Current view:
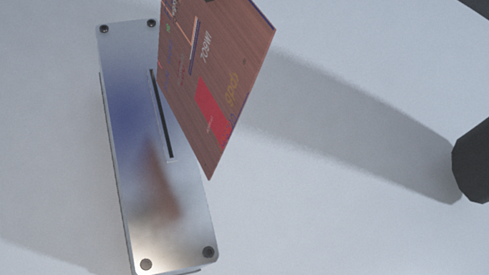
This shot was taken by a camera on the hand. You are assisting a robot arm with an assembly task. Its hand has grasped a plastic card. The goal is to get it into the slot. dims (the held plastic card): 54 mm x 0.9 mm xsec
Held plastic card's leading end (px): (181, 127)
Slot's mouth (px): (160, 110)
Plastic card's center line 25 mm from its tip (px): (188, 94)
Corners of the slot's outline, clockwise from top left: (149, 69), (152, 69), (173, 157), (169, 157)
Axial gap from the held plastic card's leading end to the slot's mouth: 29.6 mm
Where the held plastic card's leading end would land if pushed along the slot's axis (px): (173, 153)
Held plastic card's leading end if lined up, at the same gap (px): (165, 79)
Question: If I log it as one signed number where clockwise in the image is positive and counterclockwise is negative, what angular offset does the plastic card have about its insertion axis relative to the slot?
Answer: -12°
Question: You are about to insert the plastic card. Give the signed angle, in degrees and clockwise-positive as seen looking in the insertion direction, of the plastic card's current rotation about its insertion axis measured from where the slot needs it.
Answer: -12°
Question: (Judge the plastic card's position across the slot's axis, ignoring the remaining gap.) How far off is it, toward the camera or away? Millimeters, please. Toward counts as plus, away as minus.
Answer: +22.6 mm
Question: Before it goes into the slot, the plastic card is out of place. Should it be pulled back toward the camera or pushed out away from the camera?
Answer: Pushed out
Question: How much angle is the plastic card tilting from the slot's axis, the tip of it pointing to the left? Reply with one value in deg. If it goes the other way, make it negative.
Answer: -2
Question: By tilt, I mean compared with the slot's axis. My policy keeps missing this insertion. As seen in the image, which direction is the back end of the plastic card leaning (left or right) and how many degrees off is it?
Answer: Left, 2 degrees
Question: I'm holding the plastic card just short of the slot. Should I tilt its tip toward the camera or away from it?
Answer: Away from the camera.
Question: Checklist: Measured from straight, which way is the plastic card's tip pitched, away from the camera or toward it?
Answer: The tip is pitched 3° toward the camera.
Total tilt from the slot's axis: 4°
